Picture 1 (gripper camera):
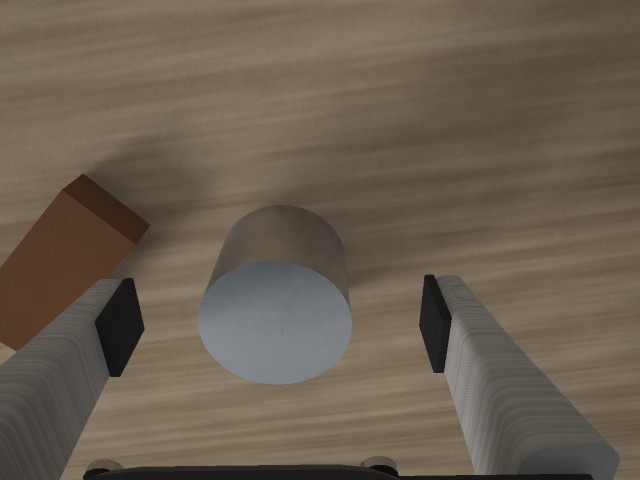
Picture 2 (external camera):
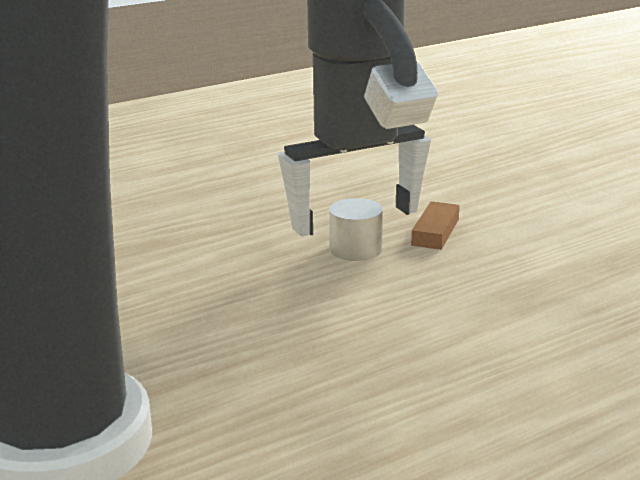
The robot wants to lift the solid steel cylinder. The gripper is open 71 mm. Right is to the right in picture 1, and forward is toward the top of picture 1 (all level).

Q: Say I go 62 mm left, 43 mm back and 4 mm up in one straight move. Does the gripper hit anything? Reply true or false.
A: true
